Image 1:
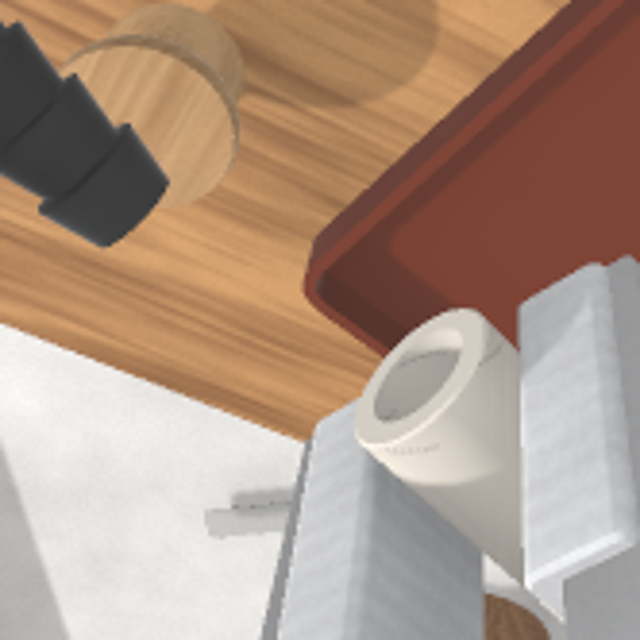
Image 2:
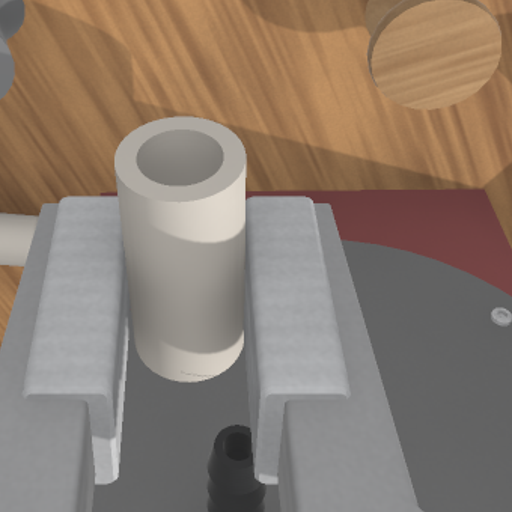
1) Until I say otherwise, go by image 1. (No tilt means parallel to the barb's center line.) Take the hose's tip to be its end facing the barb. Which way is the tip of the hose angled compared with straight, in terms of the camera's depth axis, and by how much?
Away from the camera, 2°
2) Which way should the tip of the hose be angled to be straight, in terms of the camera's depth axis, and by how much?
Toward the camera, 2°
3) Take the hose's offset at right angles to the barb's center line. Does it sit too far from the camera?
No.
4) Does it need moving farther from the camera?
Yes.
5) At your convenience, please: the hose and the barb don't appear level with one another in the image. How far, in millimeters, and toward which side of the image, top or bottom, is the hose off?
Toward the top, 6.0 mm
